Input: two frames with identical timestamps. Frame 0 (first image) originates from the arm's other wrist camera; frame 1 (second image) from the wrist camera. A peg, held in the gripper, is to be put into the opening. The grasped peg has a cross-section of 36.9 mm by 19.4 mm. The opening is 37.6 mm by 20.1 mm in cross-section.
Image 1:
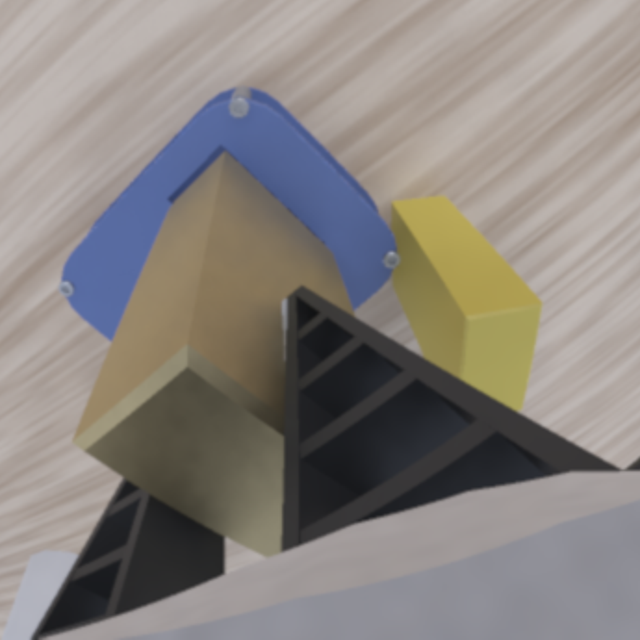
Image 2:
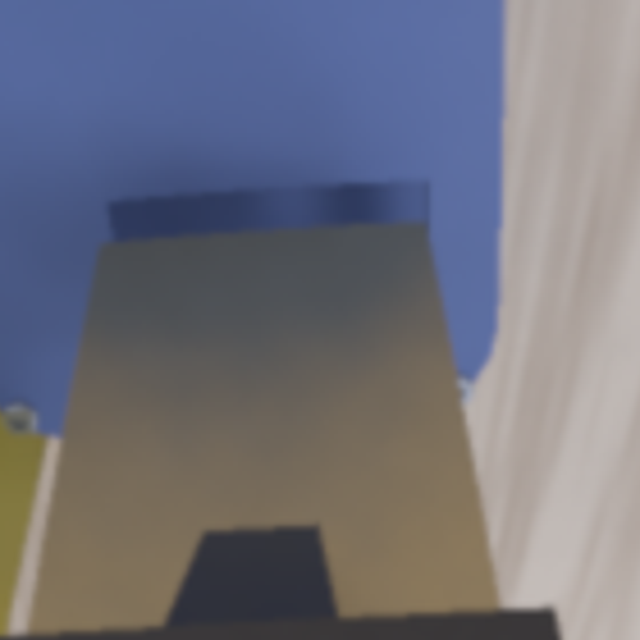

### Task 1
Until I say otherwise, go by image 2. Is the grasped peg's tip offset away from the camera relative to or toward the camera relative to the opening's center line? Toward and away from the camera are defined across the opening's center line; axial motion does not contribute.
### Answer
away
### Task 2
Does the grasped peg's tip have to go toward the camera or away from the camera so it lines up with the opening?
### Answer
toward
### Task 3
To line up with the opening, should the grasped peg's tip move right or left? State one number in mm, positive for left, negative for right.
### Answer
-0.6
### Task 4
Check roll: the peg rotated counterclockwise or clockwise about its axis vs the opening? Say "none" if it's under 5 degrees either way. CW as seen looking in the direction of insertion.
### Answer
none
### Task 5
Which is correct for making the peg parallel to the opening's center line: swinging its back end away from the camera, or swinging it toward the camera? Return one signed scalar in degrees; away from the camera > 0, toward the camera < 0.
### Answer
-2
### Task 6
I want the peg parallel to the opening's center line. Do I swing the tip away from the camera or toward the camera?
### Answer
away
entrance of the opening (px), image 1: (247, 222)
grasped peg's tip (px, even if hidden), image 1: (252, 228)
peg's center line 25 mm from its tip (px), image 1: (253, 273)
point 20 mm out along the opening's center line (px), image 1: (244, 256)
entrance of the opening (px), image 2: (273, 263)
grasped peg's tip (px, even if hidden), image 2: (268, 296)
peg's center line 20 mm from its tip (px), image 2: (269, 397)
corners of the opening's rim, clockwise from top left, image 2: (106, 201), (428, 179), (430, 325), (129, 343)
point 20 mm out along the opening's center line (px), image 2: (273, 351)
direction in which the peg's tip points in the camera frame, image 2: [-0.01, -0.74, 0.68]
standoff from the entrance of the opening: 5.5 mm
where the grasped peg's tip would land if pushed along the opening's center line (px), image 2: (268, 274)
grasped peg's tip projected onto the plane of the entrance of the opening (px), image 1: (253, 219)
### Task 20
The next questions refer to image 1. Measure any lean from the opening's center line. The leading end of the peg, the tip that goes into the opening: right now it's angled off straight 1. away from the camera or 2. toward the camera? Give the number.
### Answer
1
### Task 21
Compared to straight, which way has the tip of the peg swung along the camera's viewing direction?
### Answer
Away from the camera
